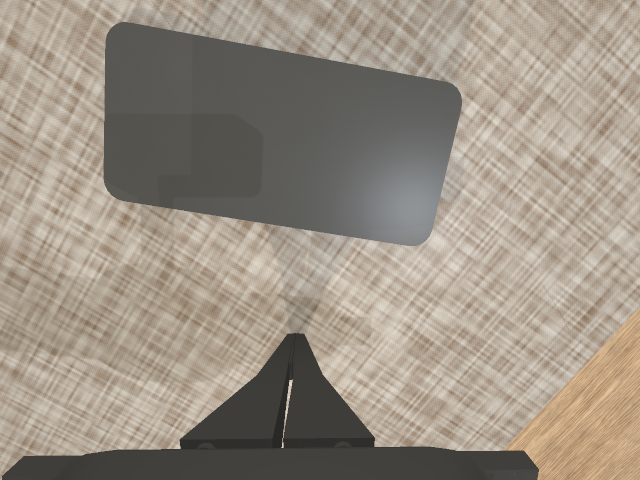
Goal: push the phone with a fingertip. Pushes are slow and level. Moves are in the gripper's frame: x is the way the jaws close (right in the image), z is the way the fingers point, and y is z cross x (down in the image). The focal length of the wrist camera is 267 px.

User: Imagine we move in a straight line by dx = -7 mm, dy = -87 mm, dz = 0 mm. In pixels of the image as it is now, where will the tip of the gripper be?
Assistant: (279, 170)

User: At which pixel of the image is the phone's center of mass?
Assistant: (281, 145)

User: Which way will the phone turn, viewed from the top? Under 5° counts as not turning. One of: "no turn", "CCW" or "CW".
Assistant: no turn

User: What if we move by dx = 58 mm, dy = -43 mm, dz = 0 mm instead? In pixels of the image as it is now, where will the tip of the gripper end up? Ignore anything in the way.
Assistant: (410, 262)
